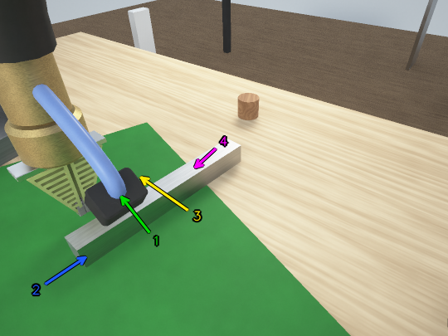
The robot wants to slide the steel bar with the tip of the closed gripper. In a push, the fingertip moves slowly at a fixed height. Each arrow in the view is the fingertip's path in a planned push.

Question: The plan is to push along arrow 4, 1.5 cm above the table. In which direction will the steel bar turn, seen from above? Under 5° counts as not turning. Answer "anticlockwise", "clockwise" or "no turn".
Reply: no turn
